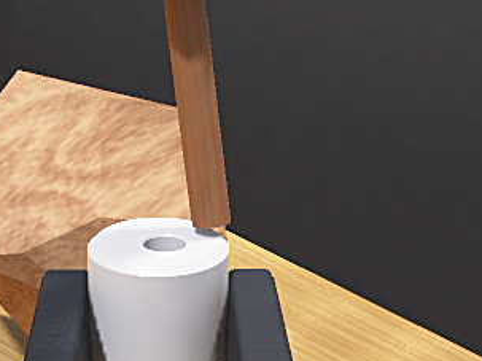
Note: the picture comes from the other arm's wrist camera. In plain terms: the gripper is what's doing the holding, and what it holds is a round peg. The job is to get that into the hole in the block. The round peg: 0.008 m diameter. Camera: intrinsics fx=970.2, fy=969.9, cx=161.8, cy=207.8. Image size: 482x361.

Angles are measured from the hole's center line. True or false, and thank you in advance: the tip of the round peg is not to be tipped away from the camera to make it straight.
False
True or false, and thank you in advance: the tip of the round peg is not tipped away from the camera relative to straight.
True
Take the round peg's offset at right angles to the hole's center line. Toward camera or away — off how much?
5.8 mm away from the camera.
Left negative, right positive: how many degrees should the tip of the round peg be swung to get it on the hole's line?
-8°
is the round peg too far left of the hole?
no
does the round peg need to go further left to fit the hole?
yes
